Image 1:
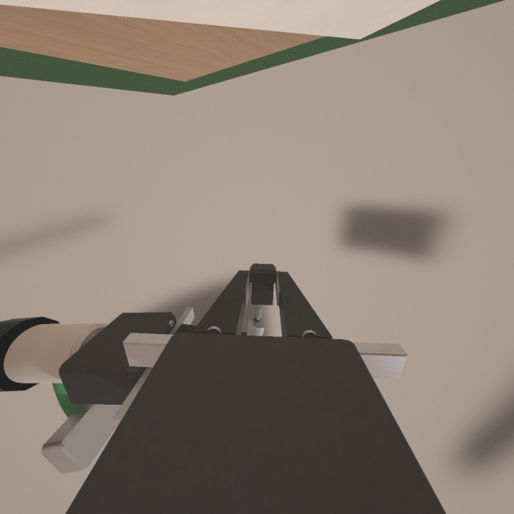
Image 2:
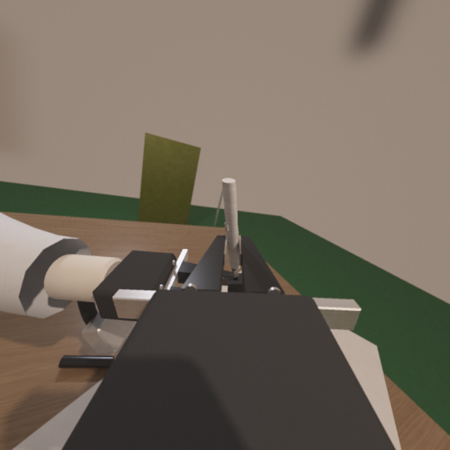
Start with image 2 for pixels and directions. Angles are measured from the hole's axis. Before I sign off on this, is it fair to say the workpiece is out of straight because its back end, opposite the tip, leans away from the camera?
No

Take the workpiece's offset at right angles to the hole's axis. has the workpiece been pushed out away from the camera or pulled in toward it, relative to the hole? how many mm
pulled in toward the camera, 2.3 mm

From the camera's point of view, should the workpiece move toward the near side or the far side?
Toward the far side.

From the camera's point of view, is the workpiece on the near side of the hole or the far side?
The near side.
